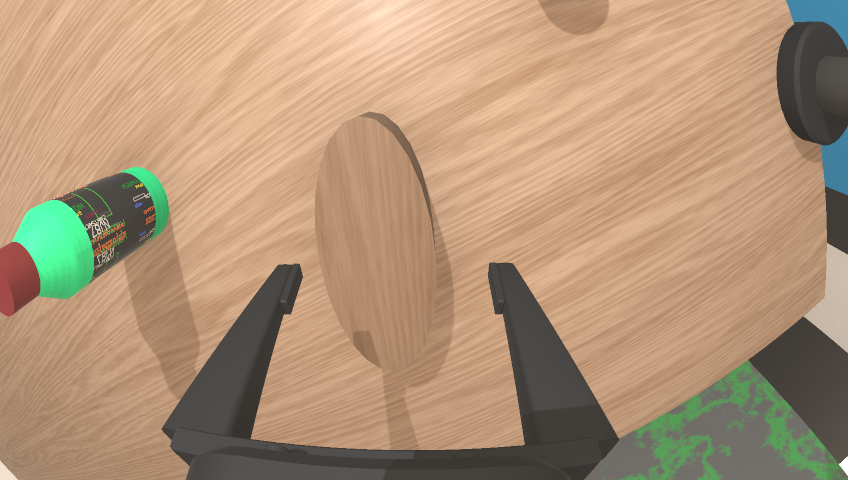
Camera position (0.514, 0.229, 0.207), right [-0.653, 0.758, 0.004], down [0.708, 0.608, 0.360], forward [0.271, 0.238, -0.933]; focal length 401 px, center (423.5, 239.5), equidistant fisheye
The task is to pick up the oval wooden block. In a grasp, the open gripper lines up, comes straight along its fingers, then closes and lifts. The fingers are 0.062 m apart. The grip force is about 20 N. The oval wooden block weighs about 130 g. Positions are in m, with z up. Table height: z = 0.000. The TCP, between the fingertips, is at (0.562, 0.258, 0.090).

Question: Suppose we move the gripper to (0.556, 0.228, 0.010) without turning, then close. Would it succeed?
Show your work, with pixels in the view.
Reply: Open fingertips: (306, 159) and (428, 155)
Their height above the table: 0.010 m
Way in: clear.
The fingers overlap it by 0.030 m from their tips.
Width at the pads: 0.044 m
Once gripped, the pads press on it about 20° from head-on.
Weight: about 130 g
Center of mass: (380, 245)
The pads can hold that.
Answer: Yes
